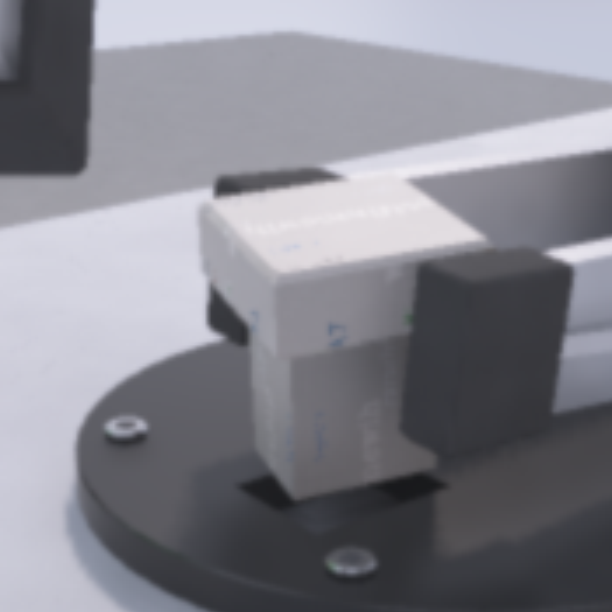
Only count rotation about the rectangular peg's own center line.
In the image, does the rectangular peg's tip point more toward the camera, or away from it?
Away
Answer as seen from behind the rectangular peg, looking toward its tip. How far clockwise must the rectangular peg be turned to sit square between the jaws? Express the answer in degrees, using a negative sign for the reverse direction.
-16
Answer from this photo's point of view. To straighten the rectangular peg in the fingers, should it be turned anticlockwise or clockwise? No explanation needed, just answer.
Anticlockwise
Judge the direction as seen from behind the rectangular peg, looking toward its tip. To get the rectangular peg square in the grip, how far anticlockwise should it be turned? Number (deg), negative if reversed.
16
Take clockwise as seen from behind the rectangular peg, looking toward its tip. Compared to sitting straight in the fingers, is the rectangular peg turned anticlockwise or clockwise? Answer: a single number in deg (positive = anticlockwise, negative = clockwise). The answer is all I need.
-16
